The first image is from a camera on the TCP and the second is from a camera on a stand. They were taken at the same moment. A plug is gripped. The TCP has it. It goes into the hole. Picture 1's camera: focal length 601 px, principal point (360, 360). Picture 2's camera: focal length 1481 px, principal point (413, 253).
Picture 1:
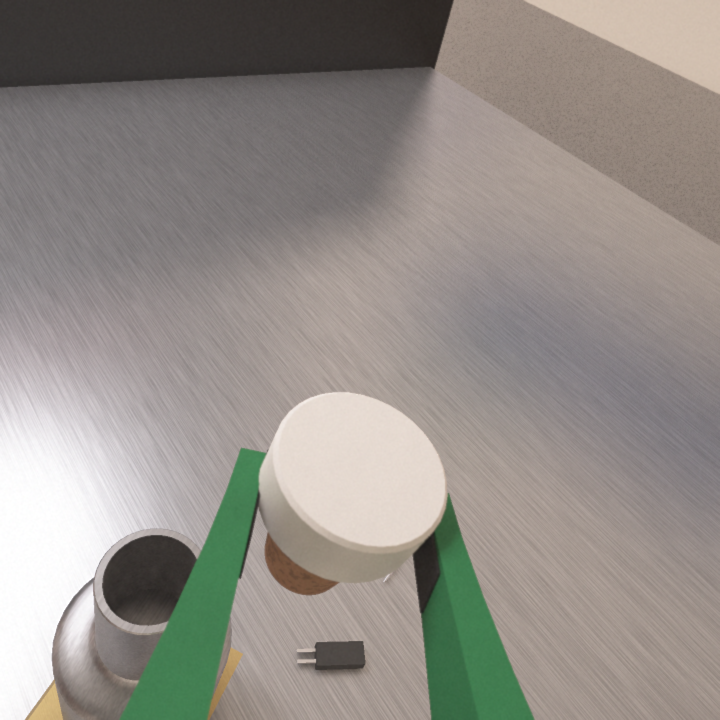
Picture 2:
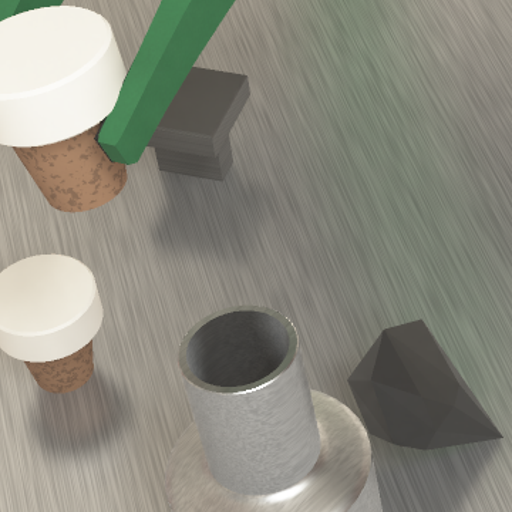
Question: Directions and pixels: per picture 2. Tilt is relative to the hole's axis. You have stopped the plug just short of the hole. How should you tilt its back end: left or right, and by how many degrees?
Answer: Right, 3°
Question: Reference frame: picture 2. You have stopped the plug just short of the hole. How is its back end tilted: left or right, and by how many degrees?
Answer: Left, 3°
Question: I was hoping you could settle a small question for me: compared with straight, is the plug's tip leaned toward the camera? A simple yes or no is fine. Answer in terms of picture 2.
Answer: Yes
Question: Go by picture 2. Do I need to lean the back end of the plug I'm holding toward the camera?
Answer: Yes.
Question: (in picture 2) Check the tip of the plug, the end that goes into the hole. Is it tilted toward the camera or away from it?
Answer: Toward the camera
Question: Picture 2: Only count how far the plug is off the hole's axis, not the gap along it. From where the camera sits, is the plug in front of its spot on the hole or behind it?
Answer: behind
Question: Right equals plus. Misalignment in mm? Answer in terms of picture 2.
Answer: -27 mm
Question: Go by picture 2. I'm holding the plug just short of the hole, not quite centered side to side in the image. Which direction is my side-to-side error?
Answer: Leftward.
